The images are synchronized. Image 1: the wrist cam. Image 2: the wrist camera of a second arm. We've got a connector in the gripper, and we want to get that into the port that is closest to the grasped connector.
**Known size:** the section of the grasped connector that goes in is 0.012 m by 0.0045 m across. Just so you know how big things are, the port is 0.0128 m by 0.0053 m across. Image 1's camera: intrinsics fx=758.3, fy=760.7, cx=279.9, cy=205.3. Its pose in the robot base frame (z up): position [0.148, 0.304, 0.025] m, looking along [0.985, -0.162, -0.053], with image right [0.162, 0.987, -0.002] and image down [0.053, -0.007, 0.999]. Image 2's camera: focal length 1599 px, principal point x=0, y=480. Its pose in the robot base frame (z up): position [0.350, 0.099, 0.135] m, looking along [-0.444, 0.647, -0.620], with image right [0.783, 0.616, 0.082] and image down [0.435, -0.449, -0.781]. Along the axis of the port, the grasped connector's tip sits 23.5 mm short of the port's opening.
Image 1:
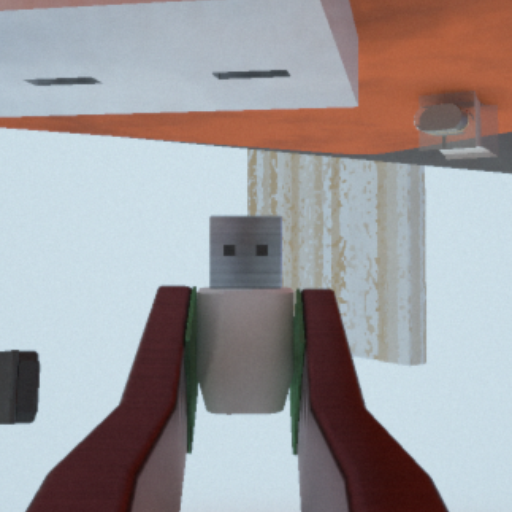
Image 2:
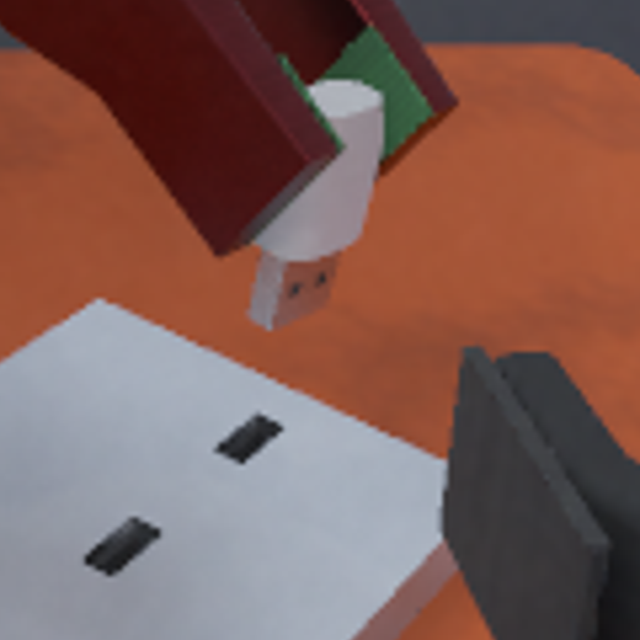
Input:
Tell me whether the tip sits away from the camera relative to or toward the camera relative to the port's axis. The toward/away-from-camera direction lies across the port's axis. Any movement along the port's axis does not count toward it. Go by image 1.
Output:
Away
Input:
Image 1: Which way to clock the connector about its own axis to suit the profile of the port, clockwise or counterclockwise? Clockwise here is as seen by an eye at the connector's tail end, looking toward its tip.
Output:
Counterclockwise
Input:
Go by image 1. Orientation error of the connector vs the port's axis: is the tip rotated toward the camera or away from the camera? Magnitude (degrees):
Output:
0°
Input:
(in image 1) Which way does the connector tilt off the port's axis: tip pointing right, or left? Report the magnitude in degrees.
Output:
0°
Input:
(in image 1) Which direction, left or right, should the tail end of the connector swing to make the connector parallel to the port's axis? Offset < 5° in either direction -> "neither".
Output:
neither
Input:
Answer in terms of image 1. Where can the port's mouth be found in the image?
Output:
x=251, y=74
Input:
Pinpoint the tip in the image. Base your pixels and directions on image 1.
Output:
x=245, y=216
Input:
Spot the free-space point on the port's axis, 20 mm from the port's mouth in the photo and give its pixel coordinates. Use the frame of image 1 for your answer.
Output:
x=251, y=194
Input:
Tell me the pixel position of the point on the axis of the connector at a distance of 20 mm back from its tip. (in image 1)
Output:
x=245, y=336
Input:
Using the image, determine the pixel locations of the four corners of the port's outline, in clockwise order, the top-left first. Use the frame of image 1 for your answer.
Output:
x=210, y=72, x=286, y=69, x=291, y=76, x=218, y=79
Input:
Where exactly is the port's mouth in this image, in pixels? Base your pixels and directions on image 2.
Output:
x=250, y=438
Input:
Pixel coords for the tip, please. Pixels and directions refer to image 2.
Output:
x=287, y=312
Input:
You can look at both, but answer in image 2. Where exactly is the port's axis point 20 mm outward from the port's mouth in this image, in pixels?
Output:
x=275, y=324
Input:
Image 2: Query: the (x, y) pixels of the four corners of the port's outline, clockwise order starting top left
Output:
x=212, y=449, x=256, y=412, x=286, y=427, x=243, y=464
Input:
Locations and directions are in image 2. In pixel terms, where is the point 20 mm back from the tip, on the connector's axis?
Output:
x=317, y=182
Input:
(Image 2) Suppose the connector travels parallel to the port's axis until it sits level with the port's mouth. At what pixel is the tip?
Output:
x=256, y=447
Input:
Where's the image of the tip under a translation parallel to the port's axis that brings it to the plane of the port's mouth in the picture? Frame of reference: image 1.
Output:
x=246, y=77
